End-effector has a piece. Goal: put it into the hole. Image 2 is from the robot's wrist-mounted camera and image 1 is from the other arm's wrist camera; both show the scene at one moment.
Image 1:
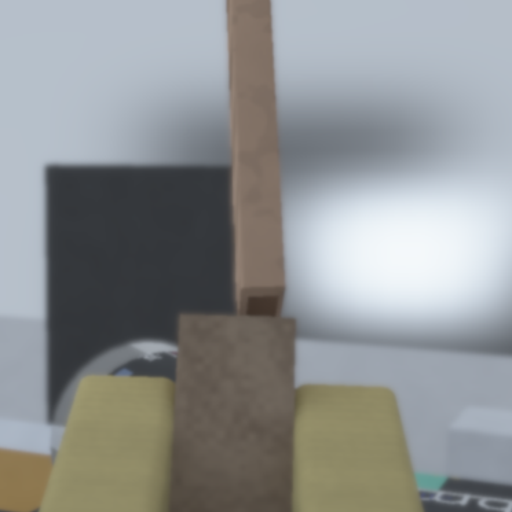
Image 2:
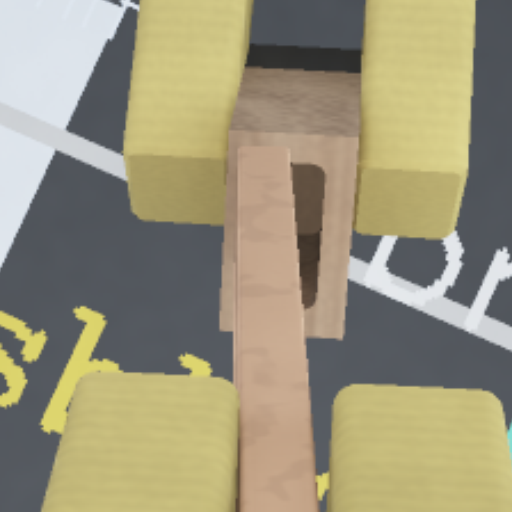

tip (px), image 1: (260, 316)
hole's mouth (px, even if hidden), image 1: (236, 348)
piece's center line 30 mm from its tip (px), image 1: (248, 33)
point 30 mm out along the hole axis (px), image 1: (247, 65)
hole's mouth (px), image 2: (287, 236)
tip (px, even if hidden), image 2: (260, 210)
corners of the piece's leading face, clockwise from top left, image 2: (243, 149), (283, 150), (277, 270), (239, 269)
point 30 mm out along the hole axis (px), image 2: (266, 398)
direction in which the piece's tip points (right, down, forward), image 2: [0.06, -0.43, 0.90]
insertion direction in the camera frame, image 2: [0.13, -0.42, 0.90]
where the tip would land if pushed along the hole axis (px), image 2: (262, 201)
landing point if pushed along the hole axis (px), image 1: (260, 338)

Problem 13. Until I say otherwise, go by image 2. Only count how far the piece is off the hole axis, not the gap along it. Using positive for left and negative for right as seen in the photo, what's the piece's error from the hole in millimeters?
+2.3 mm

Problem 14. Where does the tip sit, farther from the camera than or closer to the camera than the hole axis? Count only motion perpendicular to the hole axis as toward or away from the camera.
closer

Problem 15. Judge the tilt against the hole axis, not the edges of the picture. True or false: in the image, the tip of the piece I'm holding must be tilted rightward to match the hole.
True

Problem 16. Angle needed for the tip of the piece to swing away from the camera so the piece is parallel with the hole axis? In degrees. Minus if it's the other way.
0

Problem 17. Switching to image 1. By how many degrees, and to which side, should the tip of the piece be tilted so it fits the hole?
4° to the left

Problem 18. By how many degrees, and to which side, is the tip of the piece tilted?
4° to the right
